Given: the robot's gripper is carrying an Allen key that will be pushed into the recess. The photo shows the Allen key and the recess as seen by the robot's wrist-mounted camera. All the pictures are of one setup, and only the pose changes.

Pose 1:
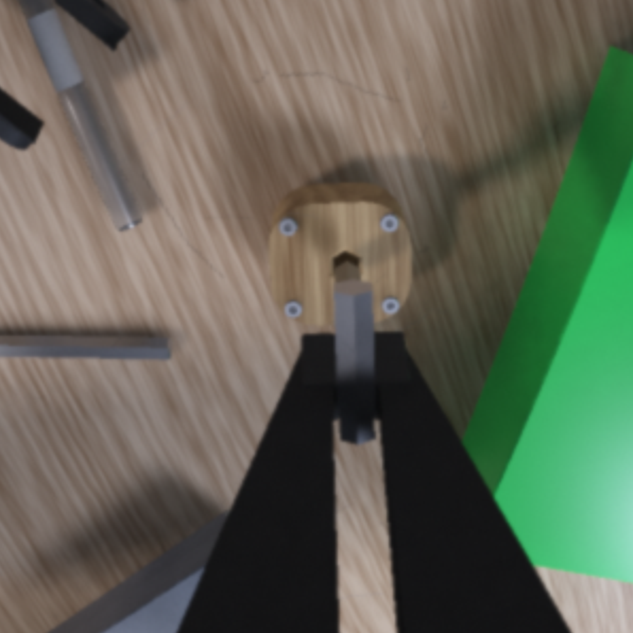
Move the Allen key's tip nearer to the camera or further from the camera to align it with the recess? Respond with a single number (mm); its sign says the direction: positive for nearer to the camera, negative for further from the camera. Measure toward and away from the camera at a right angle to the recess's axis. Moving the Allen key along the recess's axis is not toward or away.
0

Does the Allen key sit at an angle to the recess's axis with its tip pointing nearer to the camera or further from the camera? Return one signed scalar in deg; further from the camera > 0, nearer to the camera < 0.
0.3

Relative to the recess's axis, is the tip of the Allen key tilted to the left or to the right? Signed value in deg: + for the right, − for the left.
0.1

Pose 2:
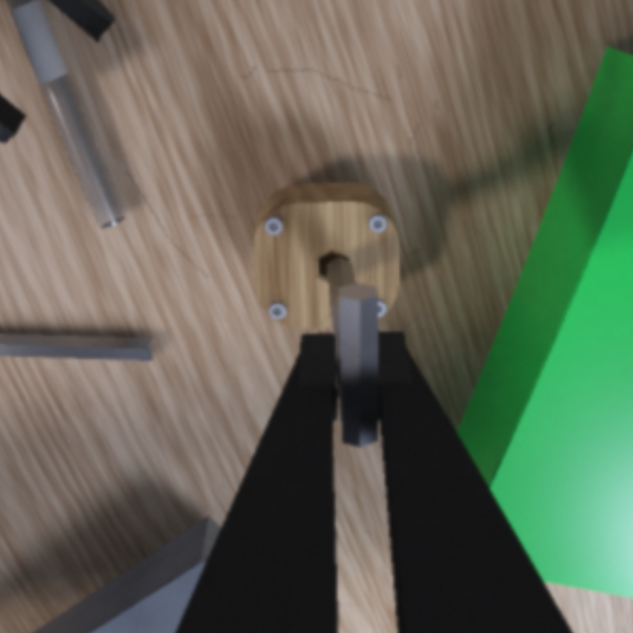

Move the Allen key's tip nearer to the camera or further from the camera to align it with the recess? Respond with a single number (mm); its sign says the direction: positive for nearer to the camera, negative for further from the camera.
1

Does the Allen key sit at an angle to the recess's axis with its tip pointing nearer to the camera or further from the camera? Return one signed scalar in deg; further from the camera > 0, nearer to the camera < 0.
-1.7

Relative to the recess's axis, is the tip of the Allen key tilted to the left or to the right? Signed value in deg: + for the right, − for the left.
-1.5

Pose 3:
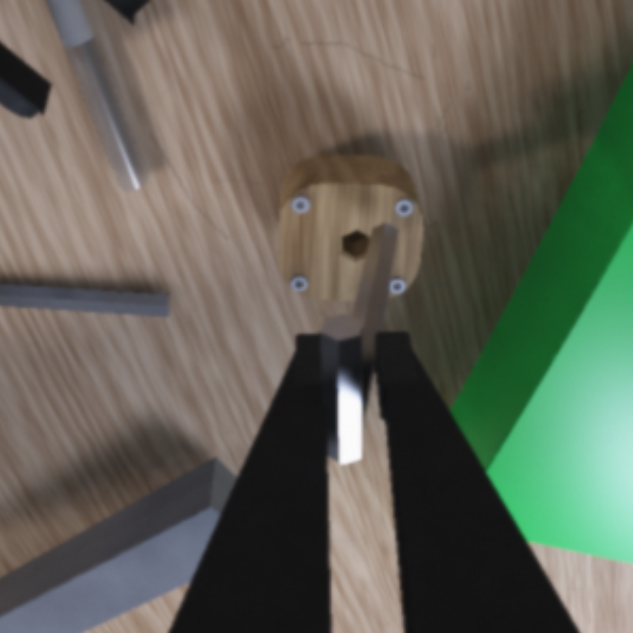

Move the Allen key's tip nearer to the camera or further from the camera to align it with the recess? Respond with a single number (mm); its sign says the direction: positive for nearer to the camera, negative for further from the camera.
-5

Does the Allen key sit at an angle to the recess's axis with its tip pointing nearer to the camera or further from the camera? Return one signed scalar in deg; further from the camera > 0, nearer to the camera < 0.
-2.7

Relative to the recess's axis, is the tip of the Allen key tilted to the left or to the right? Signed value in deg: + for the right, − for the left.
10.3

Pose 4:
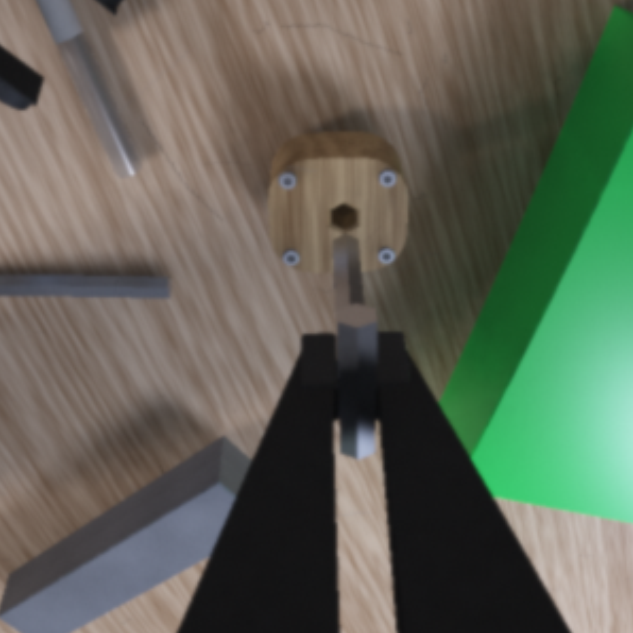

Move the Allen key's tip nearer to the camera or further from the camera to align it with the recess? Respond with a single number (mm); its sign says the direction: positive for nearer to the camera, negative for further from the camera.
0

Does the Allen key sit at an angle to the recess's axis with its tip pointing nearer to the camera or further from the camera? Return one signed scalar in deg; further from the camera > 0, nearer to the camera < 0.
0.0

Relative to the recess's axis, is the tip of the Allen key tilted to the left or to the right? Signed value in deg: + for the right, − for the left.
0.0

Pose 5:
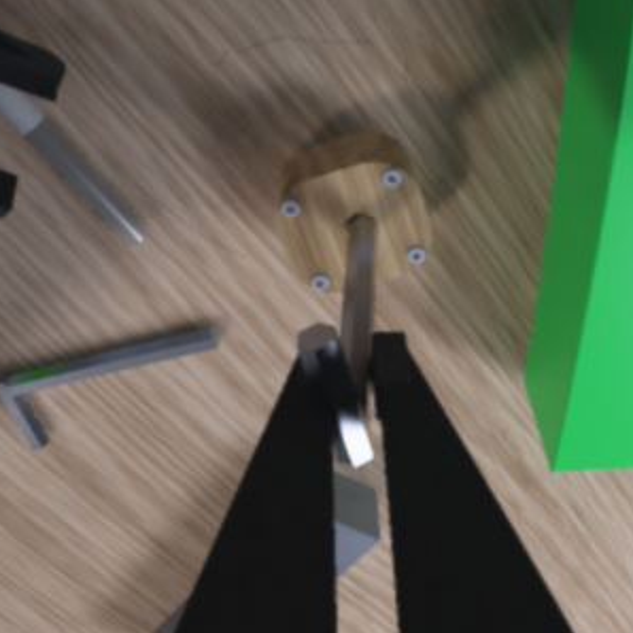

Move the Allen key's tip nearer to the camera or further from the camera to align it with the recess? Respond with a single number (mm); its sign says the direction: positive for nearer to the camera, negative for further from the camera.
-1

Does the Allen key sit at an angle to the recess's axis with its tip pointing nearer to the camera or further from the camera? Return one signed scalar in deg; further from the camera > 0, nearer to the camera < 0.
-3.0

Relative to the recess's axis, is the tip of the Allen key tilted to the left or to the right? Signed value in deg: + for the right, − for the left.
5.5

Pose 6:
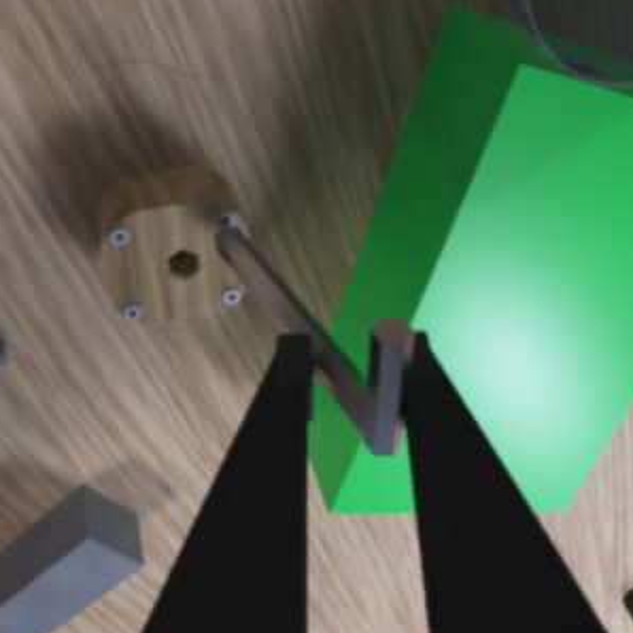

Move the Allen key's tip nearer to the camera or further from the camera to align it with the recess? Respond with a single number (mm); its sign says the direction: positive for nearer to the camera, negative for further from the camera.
-7

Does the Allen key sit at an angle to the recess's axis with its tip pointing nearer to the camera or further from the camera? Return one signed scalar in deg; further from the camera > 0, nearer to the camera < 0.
-5.1

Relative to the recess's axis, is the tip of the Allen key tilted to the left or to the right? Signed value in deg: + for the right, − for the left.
-14.3

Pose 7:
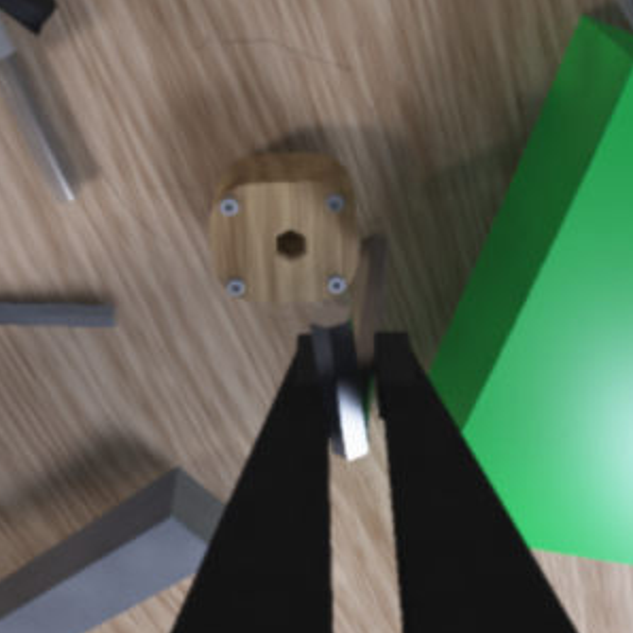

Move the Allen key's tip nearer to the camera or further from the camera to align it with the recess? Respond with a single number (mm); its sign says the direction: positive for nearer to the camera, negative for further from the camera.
1

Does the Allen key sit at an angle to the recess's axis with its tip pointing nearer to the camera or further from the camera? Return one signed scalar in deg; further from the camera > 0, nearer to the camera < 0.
0.0

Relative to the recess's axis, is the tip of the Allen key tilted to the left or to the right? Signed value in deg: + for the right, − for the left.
7.3
